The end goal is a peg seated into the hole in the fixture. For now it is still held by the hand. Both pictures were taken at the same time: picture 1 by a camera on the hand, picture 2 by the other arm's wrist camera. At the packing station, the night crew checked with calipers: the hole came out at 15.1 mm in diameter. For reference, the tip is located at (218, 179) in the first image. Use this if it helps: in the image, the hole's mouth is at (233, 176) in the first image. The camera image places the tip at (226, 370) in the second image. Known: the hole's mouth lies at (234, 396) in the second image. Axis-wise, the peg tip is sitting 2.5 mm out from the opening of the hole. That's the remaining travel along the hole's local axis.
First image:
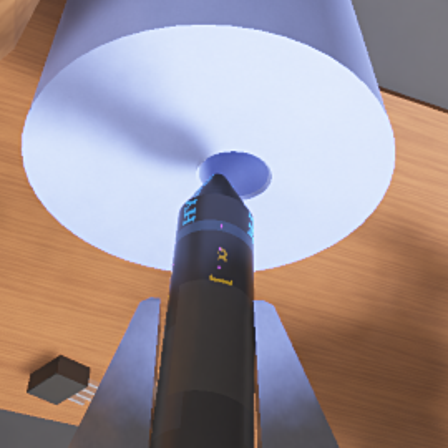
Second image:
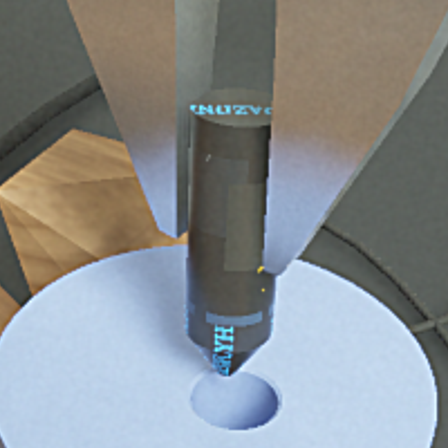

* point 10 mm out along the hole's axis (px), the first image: (235, 224)
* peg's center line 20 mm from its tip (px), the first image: (212, 281)
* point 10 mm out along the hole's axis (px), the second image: (239, 352)
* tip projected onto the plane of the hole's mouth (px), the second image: (225, 380)
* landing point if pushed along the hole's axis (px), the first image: (218, 168)
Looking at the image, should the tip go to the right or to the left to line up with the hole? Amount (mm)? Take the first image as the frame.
right, 3.3 mm
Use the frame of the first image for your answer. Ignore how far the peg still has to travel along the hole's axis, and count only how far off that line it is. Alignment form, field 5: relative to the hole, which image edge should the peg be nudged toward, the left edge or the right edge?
Right edge
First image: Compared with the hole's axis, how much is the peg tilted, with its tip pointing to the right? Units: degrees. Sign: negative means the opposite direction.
3
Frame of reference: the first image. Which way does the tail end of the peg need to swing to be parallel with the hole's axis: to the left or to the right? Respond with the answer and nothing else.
right
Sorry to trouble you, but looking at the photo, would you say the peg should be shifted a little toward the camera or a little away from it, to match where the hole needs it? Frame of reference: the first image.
away
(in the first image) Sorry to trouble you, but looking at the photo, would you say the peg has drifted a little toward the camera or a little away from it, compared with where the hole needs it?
toward
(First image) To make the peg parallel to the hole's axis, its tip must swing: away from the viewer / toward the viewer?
toward
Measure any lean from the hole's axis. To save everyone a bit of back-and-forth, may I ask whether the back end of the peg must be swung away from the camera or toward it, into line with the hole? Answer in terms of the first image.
Away
